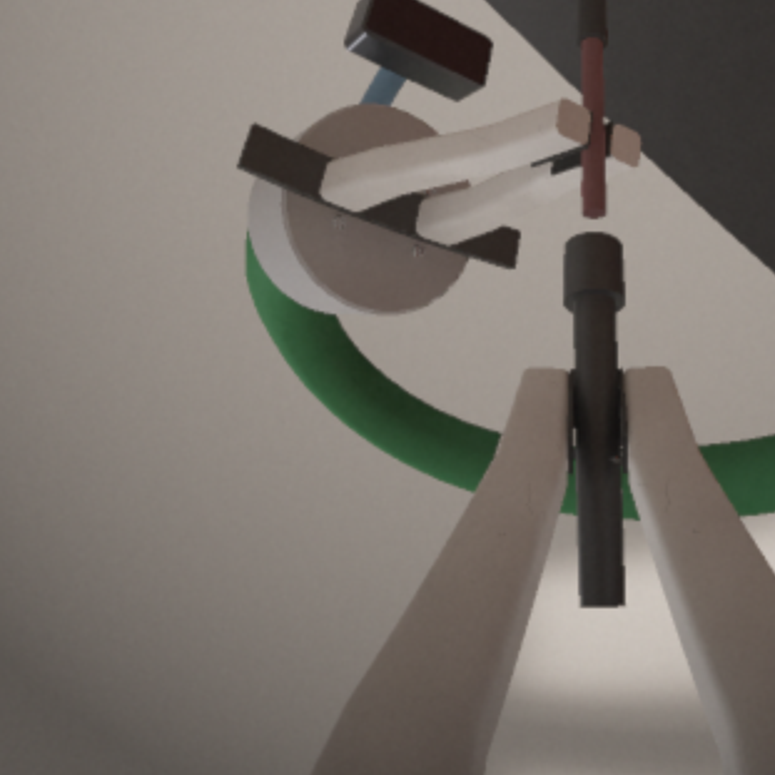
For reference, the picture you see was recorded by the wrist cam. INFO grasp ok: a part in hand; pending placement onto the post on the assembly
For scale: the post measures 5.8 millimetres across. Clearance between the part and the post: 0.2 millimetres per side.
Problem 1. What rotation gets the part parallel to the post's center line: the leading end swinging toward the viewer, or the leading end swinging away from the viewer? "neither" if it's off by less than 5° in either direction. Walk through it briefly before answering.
If it were straight, the part would be seen about 68° from end-on
It's seen about 57° from end-on
Its tail end leans 68 - 57 = 11° toward the viewer, so its leading end points away from the viewer
So: toward
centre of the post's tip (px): [594, 213]
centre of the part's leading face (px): [593, 246]
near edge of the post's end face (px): [594, 208]
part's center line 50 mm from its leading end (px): [598, 457]
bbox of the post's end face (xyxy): [581, 208, 606, 219]
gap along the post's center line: 6.6 mm
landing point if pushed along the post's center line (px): [593, 221]
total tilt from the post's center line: 11°
